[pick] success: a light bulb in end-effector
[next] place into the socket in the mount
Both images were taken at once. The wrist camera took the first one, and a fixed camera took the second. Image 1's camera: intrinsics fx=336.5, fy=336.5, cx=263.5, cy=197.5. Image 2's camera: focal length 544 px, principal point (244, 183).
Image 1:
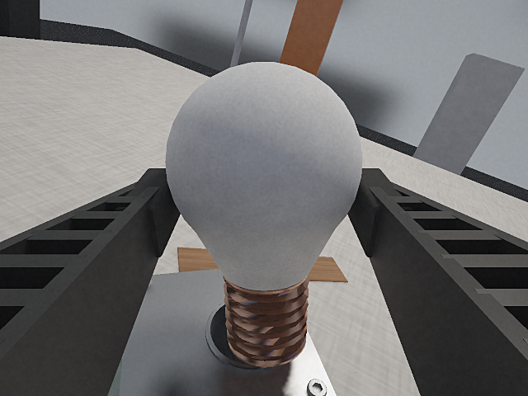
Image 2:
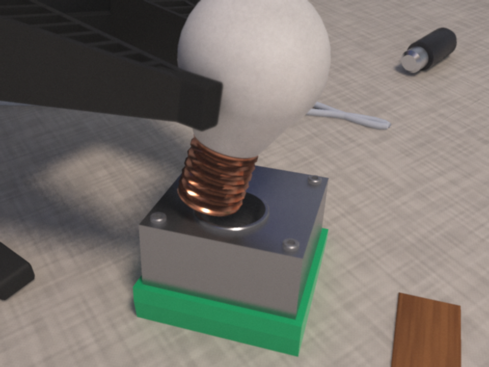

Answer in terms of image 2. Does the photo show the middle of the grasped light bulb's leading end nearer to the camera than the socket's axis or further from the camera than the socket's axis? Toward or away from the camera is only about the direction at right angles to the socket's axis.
Nearer
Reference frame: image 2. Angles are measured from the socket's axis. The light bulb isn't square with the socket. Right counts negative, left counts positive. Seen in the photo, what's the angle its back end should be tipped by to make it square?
15°
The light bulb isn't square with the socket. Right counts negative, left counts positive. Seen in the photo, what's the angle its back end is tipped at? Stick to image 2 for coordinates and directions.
-15°
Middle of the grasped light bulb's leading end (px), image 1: (267, 338)
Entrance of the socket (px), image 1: (249, 328)
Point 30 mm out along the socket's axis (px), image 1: (259, 261)
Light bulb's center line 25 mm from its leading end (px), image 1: (265, 269)
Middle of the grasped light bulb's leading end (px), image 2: (208, 198)
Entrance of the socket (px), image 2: (231, 207)
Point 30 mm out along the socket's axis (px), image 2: (233, 137)
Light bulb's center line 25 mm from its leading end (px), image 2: (227, 141)
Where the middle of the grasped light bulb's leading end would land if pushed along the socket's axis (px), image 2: (208, 207)
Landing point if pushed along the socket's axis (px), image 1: (265, 347)
